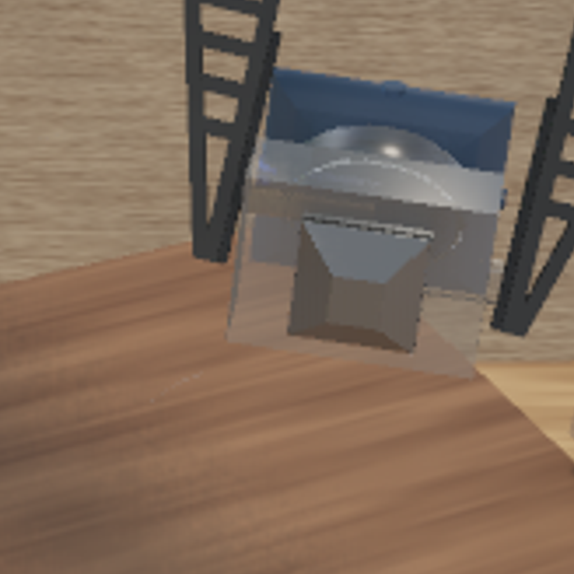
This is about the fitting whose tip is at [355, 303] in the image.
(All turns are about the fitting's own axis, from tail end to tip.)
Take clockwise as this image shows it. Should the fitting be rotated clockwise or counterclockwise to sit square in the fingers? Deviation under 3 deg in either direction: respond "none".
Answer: clockwise
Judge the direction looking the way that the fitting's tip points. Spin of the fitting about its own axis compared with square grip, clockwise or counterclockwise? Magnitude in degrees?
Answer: clockwise, 6 deg
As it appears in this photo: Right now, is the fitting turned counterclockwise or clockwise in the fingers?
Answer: counterclockwise
